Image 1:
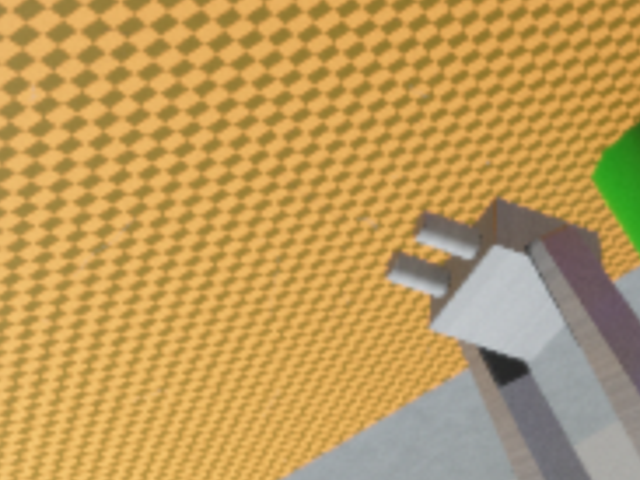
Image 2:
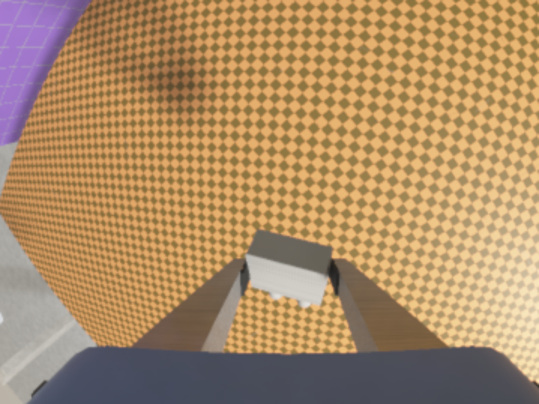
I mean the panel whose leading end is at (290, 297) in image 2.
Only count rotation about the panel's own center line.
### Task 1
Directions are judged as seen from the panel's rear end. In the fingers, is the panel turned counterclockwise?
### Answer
no
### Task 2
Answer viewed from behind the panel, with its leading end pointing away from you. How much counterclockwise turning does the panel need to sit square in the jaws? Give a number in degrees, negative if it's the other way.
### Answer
18
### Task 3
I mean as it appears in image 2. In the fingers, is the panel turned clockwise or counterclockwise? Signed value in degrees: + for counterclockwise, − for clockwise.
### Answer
-18
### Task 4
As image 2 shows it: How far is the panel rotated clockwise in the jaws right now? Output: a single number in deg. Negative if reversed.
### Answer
18
